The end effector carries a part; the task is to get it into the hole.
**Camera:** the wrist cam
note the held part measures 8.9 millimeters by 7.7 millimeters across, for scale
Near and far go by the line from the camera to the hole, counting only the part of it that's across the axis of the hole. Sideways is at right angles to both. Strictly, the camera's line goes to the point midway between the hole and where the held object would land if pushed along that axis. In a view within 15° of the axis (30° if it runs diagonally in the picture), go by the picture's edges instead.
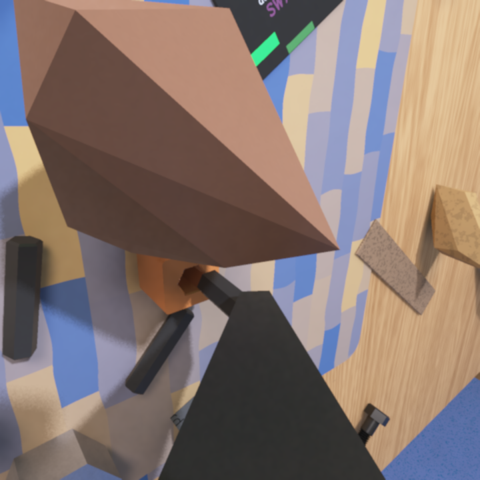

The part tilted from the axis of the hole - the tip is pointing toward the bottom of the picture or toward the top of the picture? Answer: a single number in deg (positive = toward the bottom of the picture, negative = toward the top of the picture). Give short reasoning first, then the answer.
Tip at (208, 281)
10 mm back along its center line: (225, 295)
If it were straight, that would be at (226, 295)
The difference has a component of 1.5 px toward the bottom of the picture
At about 3.4 px/mm, that's 1.5 / 3.4 = 0.4 mm
Its rear end leans asin(0.4 / 10) = 2° that way, so its tip points toward the top of the picture
=> -2

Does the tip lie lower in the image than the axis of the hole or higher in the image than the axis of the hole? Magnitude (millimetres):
2.6 mm higher

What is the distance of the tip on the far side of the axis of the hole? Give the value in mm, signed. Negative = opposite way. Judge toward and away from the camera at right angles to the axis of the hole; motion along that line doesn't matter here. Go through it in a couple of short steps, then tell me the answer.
Tip at (208, 281), hole at (192, 280)
Gap along the axis ≈ 3.8 mm
Pushed straight in, it lands at (201, 276)
Its miss has a component of 5.3 px further from the camera
Scale that way ≈ 2.35 px/mm
Offset = 5.3 / 2.35 = 2.3 mm
=> 2.3

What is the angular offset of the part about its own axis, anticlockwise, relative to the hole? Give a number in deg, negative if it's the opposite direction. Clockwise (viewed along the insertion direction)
4
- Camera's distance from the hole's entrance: 12.5 cm
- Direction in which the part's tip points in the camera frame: [-0.57, -0.35, 0.75]
